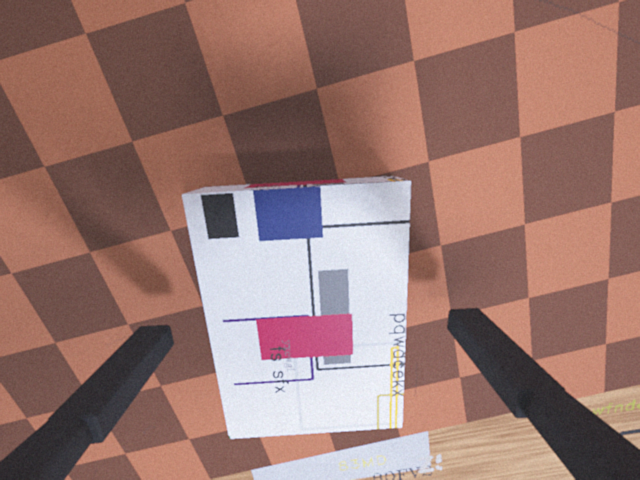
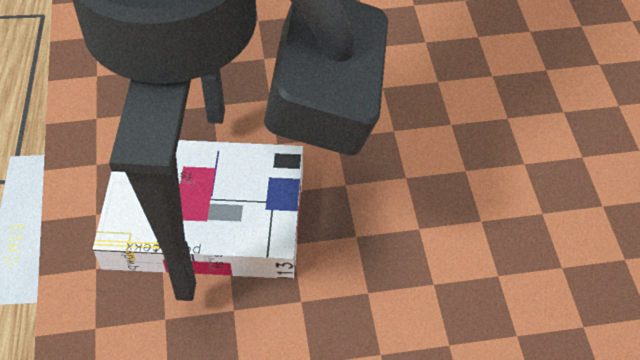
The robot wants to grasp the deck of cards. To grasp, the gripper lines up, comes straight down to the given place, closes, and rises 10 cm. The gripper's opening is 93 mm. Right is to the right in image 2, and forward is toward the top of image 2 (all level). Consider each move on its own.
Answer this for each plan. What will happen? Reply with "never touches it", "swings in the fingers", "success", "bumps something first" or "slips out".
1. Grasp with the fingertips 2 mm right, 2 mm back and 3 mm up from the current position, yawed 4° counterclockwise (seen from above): never touches it
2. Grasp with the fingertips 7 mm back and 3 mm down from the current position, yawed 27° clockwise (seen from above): bumps something first
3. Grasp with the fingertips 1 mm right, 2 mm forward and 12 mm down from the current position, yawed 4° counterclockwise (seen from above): success
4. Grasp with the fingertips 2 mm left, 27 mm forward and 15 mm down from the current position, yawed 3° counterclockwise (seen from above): bumps something first
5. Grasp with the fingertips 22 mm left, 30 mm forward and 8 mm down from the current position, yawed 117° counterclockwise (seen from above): slips out
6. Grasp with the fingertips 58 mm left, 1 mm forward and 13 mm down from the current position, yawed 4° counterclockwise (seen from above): never touches it
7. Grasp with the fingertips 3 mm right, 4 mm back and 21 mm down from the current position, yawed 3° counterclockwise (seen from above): bumps something first
